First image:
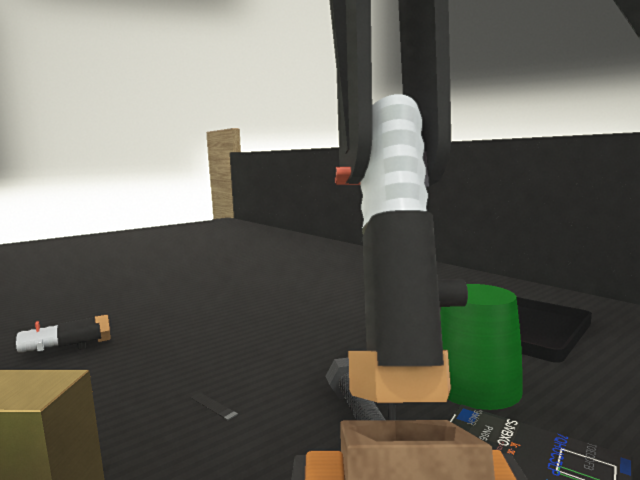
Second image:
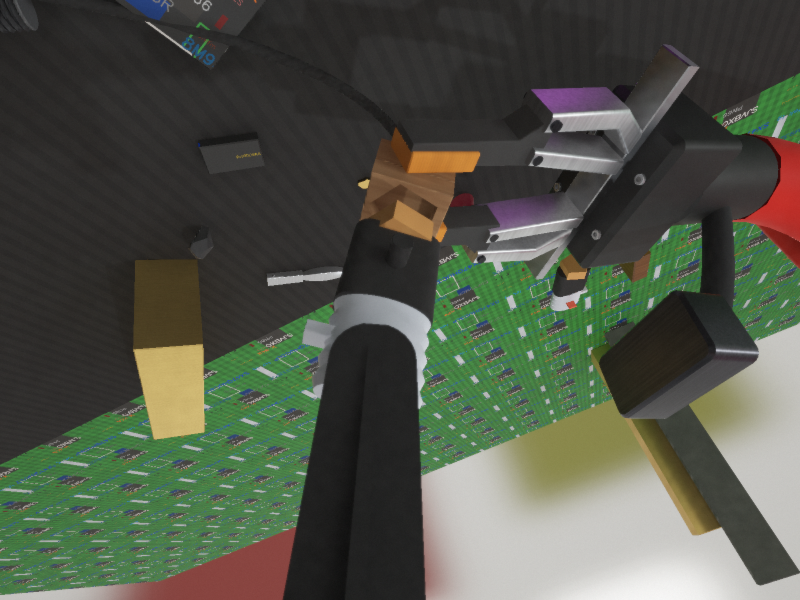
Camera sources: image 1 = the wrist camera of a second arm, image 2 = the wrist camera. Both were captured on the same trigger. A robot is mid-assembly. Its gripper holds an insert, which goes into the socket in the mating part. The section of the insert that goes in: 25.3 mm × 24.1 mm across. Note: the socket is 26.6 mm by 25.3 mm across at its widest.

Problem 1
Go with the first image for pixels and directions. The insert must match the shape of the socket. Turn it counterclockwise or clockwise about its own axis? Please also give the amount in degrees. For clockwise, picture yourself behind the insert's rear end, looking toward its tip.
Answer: 0 degrees
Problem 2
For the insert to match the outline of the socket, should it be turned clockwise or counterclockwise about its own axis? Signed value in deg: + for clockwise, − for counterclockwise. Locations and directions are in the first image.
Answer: 0
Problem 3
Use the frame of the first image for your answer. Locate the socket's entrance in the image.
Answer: [405, 430]
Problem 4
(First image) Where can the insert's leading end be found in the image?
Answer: [403, 396]
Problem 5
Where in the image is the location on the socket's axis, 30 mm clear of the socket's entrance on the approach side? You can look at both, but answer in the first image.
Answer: [398, 303]
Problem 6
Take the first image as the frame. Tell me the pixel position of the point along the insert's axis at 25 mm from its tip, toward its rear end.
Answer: [397, 292]
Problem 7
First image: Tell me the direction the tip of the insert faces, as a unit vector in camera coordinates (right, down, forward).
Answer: [0.01, 0.97, -0.24]
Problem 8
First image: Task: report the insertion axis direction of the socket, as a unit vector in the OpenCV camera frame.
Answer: [0.01, 0.97, -0.24]
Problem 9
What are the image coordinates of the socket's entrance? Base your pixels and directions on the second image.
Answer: [402, 215]
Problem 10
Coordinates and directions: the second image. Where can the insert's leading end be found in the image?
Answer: [399, 228]
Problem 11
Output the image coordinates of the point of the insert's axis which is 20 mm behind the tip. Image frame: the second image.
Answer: [392, 266]
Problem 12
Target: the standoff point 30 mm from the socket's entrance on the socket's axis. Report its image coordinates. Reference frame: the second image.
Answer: [391, 270]
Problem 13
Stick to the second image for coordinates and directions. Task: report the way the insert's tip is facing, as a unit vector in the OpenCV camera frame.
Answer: [0.13, -0.75, 0.64]
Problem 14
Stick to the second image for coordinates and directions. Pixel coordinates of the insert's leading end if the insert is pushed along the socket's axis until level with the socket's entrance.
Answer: [402, 215]
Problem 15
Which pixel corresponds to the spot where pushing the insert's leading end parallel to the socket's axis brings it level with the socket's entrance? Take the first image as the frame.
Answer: [405, 430]
